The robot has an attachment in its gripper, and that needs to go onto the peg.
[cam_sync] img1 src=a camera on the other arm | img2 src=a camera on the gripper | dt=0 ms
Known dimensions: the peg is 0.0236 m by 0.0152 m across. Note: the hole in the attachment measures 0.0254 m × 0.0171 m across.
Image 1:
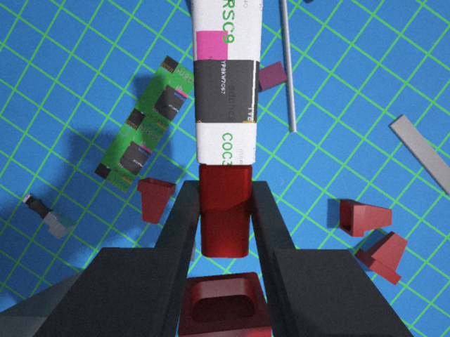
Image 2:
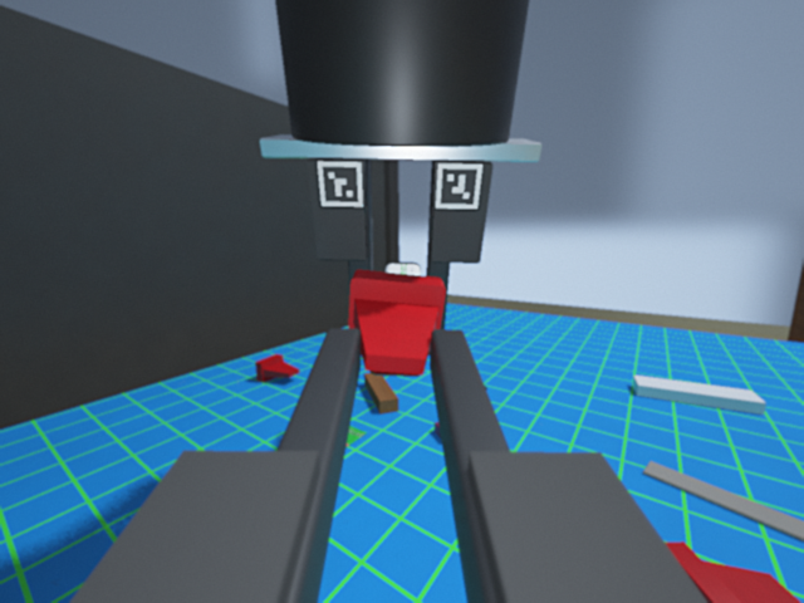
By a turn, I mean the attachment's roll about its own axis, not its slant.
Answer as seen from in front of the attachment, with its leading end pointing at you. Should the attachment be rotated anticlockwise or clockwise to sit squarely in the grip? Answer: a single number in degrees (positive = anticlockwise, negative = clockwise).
-5
